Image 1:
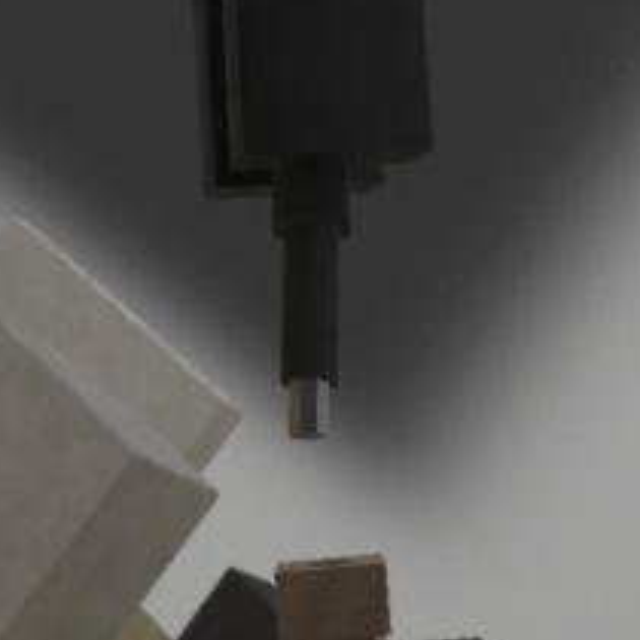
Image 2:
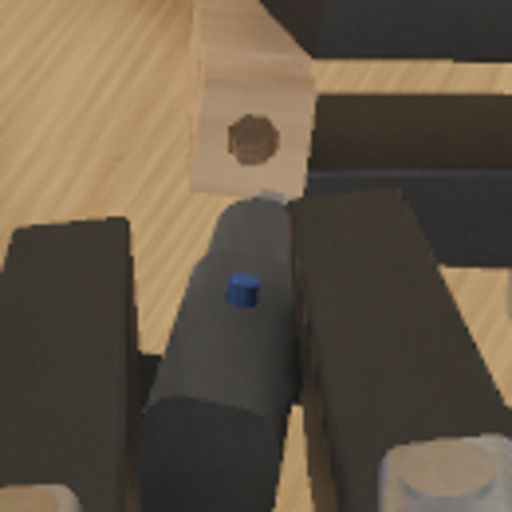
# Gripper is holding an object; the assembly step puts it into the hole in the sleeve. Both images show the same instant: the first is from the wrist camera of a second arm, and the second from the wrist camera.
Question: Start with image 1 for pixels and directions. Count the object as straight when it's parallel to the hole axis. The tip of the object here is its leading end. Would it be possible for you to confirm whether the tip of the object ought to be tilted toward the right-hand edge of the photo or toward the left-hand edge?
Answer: It ought to be tilted toward the right-hand edge.
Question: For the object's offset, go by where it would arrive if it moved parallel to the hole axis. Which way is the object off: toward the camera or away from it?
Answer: Toward the camera, 0.8 mm.
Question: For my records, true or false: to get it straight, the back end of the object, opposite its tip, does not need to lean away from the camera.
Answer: True
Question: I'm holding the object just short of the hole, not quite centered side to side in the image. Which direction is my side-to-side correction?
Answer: Rightward.
